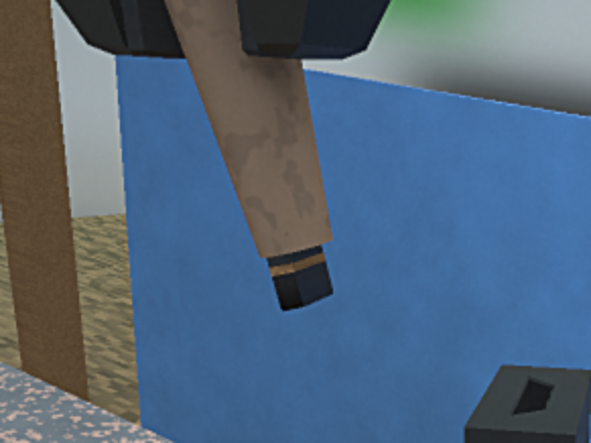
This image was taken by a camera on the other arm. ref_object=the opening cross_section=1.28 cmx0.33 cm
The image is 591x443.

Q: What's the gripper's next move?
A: Tilt the held piece's tail end 10.0° right and 4.3° closer to the camera, pivoting on its leading end. Twist it 6.7° counterclockwise, as seen from its tail end. Shift the held piece 25.9 mm right and 12.3 mm closer to the camera. Then push it straight in.
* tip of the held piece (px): (312, 301)
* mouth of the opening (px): (534, 395)
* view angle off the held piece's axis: 82.4°
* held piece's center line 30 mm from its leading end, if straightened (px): (286, 29)
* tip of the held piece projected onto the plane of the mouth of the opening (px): (318, 369)
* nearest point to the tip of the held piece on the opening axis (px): (535, 322)
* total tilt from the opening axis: 10.9°
